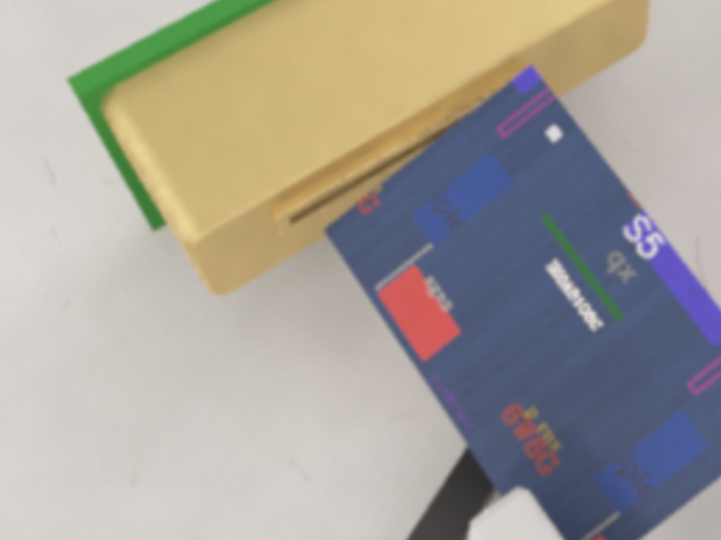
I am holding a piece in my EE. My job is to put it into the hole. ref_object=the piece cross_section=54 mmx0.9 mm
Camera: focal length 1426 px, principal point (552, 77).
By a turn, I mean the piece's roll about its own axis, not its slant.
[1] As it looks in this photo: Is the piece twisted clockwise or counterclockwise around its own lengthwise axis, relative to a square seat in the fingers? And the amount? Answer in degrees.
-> 20.1° counterclockwise
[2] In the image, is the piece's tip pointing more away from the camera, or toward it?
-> Away
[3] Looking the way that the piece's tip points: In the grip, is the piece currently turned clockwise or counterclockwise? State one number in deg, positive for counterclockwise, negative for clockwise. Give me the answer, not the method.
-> 20.1
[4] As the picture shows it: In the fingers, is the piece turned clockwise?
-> No
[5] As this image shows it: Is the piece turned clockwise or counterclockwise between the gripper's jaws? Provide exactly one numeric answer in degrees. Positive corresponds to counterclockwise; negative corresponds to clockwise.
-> 20.1
